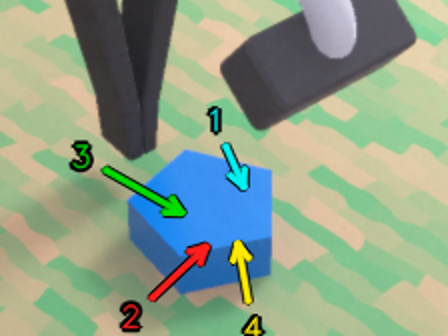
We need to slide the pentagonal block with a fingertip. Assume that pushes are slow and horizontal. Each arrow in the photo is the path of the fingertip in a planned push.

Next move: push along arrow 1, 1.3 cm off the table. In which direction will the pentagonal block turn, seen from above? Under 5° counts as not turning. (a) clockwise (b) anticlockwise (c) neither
a
